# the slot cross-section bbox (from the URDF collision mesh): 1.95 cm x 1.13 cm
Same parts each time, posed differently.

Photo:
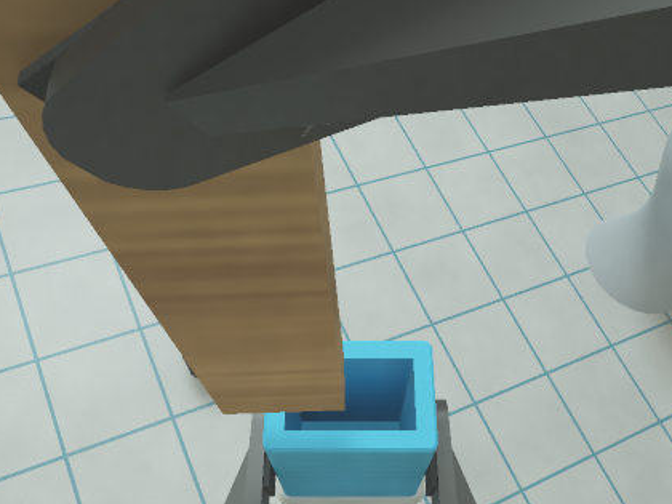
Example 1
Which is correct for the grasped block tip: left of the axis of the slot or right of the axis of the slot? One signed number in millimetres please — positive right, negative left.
-9.1
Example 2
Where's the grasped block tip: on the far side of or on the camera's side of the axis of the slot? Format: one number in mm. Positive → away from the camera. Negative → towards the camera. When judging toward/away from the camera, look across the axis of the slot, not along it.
-1.2
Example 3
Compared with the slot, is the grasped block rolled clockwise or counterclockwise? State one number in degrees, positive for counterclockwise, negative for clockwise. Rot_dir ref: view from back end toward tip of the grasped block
2
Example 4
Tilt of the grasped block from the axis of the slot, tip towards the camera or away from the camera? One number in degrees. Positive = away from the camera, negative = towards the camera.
0
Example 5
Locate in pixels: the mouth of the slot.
(350, 393)
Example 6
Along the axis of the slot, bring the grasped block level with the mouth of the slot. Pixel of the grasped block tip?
(291, 408)

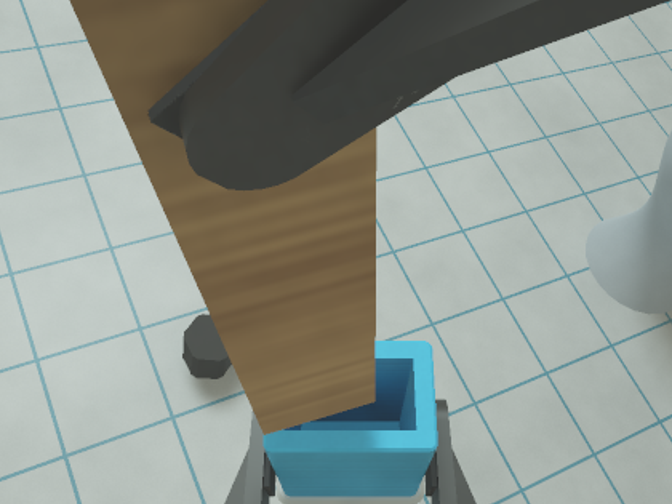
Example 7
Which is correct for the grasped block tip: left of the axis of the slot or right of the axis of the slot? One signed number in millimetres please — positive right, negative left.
-5.5
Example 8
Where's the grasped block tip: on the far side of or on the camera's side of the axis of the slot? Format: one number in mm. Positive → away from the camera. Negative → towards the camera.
-1.3
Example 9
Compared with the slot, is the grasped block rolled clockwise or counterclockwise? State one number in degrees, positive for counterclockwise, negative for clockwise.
17
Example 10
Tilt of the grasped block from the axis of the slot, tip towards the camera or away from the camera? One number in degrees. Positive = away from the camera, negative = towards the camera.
-3
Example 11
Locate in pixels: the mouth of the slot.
(350, 393)
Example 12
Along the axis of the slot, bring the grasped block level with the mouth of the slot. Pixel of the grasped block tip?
(314, 404)

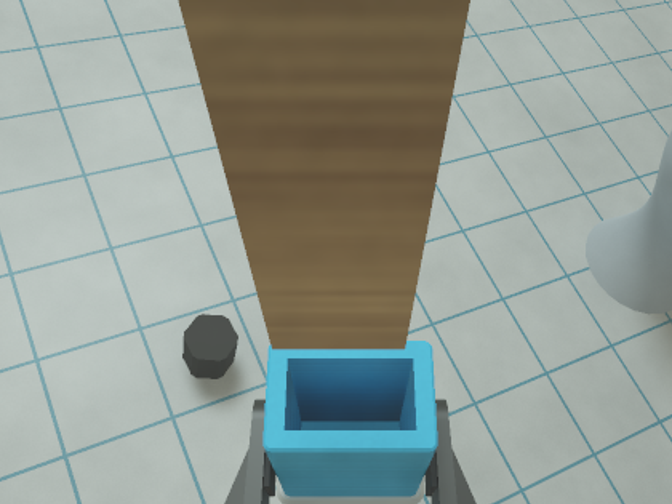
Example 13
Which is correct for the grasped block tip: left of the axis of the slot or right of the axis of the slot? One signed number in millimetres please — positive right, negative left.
-1.4
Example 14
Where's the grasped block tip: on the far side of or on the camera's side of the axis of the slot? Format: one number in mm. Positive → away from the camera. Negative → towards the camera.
2.3
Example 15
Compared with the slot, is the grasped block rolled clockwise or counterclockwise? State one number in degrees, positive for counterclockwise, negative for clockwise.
0
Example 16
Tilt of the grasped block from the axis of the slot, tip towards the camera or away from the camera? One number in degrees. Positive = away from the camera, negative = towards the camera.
0
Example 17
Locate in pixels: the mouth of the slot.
(350, 393)
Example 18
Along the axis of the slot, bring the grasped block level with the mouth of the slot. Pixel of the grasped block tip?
(340, 379)

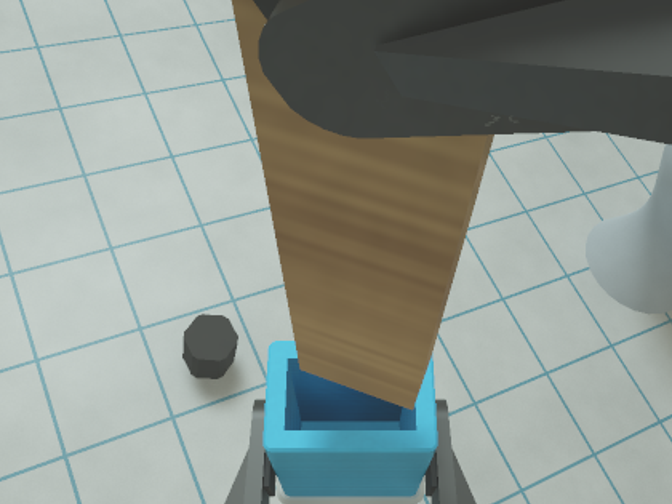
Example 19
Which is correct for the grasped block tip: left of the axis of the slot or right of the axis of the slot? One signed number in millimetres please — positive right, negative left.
2.1
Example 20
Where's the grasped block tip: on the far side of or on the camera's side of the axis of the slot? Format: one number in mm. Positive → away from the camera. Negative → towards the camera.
0.6
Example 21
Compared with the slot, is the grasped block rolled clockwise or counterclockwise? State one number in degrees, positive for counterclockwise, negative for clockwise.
-21
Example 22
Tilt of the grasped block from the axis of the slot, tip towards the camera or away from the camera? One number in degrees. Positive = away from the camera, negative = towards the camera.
0
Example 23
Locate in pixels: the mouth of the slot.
(350, 393)
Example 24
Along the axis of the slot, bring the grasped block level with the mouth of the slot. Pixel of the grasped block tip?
(364, 390)

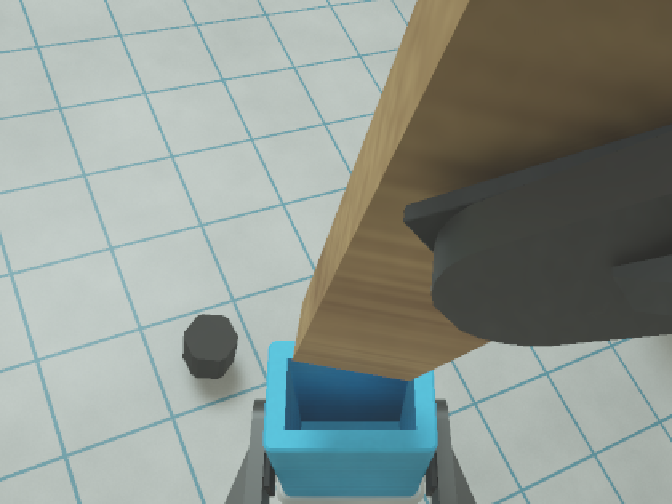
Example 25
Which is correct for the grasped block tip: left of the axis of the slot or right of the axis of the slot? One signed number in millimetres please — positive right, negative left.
0.7
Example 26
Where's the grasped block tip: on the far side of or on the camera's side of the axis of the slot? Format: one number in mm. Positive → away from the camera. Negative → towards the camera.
3.0
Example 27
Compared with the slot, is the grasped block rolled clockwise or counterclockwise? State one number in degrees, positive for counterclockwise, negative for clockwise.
-8
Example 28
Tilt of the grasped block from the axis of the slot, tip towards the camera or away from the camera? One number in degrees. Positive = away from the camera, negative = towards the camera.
13
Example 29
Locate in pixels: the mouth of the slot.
(350, 393)
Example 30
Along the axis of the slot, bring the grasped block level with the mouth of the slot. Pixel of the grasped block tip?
(354, 374)

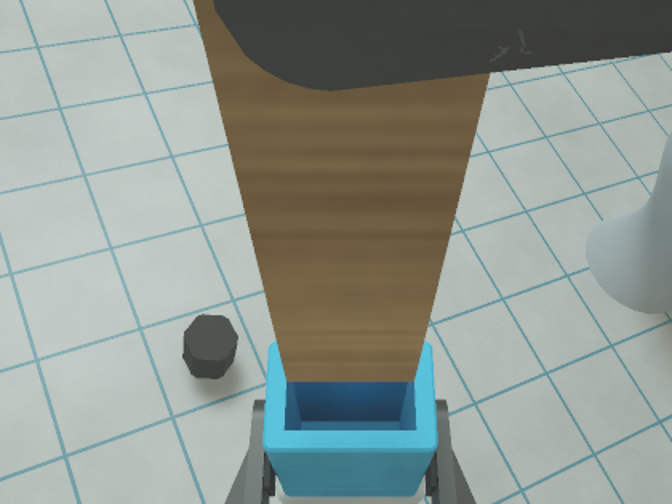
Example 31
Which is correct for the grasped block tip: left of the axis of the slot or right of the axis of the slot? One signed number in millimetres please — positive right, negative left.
0.0
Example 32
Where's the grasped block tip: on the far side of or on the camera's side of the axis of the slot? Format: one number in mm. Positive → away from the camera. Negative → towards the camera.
-0.1
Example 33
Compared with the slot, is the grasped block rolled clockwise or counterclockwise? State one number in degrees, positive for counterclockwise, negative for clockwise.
0
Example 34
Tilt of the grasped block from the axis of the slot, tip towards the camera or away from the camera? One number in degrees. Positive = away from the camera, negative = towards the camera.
0
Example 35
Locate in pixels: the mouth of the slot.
(350, 393)
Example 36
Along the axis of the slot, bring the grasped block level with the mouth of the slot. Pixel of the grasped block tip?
(350, 394)

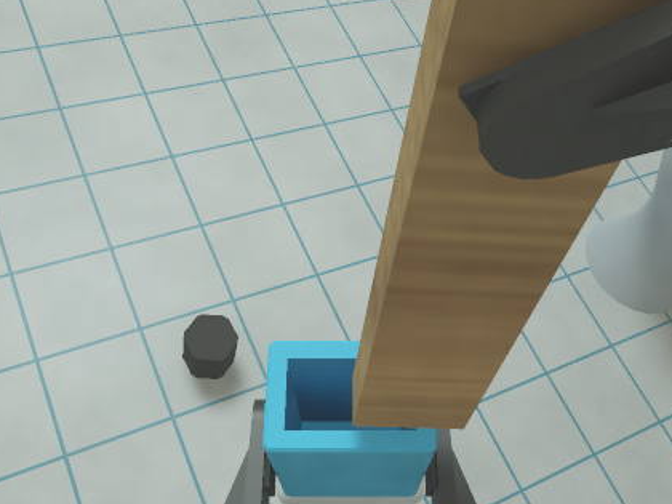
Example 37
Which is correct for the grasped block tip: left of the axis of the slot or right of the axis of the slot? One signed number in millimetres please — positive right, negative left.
8.6
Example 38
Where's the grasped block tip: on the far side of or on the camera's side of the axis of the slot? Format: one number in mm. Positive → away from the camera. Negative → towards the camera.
-0.8
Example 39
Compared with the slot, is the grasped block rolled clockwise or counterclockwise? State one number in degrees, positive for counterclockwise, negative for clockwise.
0
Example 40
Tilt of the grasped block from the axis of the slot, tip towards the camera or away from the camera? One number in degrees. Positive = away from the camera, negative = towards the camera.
-7
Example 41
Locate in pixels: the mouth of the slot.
(350, 393)
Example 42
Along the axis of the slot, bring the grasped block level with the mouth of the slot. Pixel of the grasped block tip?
(406, 405)

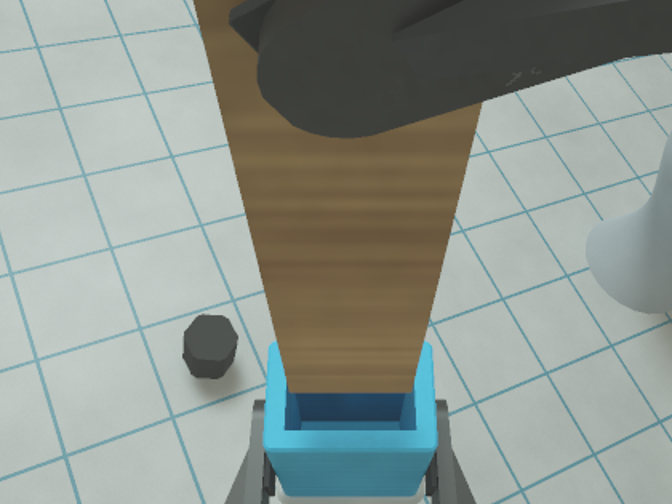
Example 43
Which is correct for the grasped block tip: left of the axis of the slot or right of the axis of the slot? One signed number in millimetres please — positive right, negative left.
0.0
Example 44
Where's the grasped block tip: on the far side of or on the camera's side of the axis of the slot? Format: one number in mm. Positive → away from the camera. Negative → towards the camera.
0.0
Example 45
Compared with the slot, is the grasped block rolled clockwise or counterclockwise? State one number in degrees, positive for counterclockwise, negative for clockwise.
0
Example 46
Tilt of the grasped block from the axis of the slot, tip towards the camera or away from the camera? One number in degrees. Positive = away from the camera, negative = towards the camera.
0
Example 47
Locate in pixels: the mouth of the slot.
(350, 393)
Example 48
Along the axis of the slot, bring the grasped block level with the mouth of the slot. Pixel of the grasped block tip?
(350, 393)
